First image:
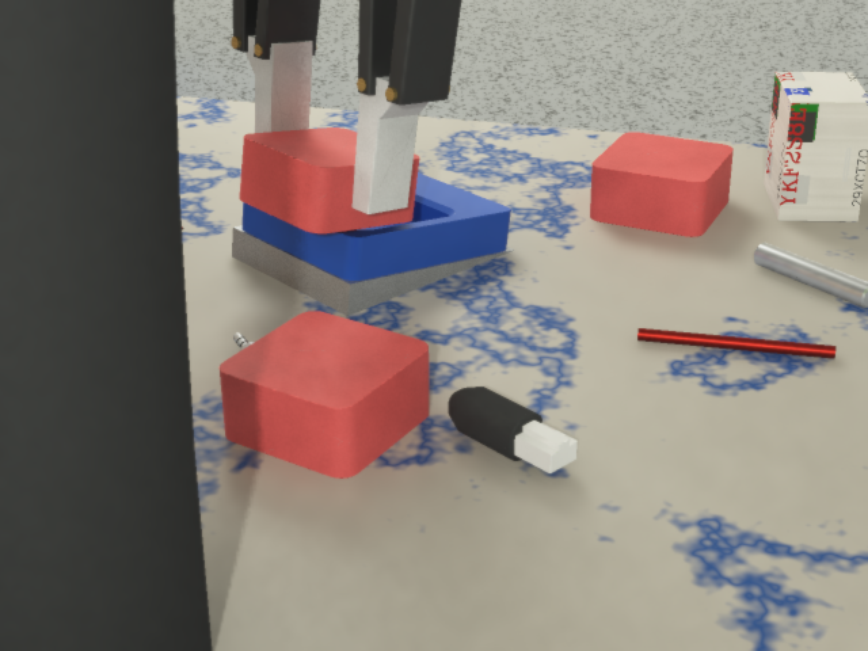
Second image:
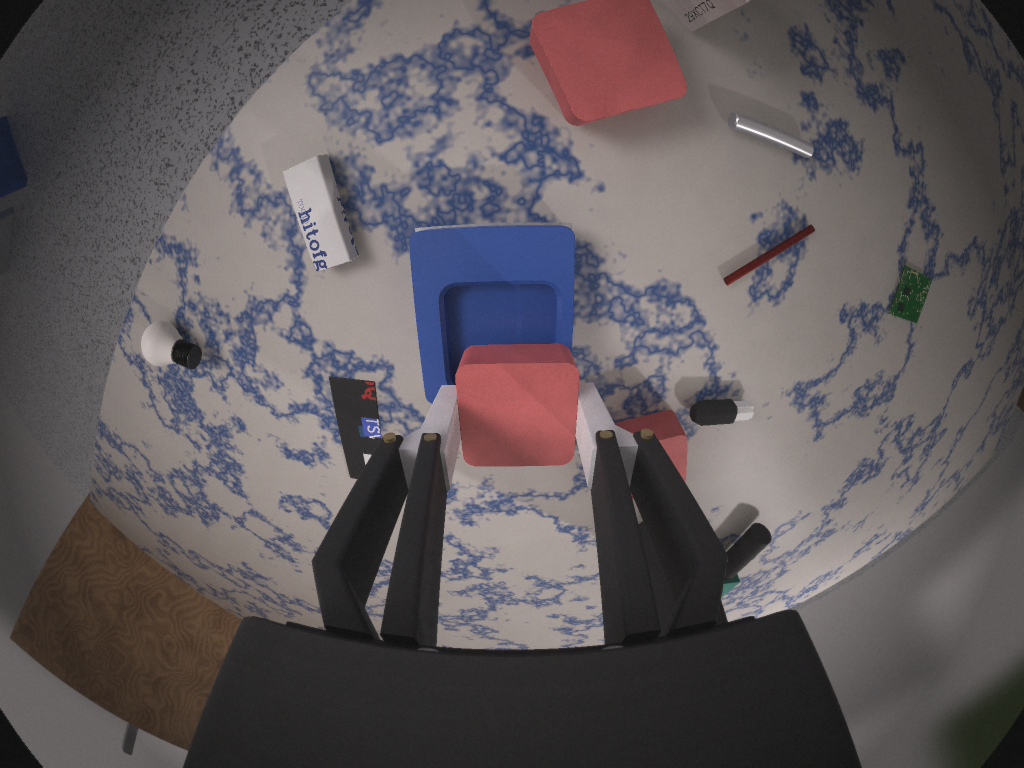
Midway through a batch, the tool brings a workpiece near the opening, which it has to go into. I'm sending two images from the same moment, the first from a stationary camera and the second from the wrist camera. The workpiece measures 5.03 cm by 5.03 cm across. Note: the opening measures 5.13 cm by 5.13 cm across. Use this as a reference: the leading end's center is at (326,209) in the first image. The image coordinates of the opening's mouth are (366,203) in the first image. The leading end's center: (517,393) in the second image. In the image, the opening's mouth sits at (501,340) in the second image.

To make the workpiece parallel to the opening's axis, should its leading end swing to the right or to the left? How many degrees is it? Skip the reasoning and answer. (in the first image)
Right, 1 deg
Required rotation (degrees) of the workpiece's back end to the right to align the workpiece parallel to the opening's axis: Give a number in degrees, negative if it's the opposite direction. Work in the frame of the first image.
-1
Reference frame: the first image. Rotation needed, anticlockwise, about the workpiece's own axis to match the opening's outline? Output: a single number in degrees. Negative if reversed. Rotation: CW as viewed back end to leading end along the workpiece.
0
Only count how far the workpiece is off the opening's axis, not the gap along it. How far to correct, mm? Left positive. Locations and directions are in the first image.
-15.4 mm
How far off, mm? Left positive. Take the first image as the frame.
15.4 mm
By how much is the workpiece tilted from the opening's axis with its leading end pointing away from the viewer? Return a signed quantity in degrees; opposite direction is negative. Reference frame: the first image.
-1
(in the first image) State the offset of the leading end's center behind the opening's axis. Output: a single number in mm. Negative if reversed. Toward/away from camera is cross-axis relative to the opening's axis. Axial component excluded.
-22.5
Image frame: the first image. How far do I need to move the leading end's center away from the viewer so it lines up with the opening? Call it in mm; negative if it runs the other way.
22.5
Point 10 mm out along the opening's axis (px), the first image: (368,178)
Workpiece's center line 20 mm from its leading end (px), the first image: (330,157)
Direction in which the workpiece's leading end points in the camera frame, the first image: [-0.12, 0.93, 0.34]
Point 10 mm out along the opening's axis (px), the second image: (500,347)
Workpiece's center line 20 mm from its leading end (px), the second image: (517,413)
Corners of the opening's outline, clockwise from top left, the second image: (441,287), (557,284), (555,389), (450,390)
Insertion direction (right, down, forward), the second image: [0.01, -0.44, 0.90]
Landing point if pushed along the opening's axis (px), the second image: (517,391)
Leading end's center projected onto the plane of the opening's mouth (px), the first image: (325,216)
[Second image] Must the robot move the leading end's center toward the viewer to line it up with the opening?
Yes
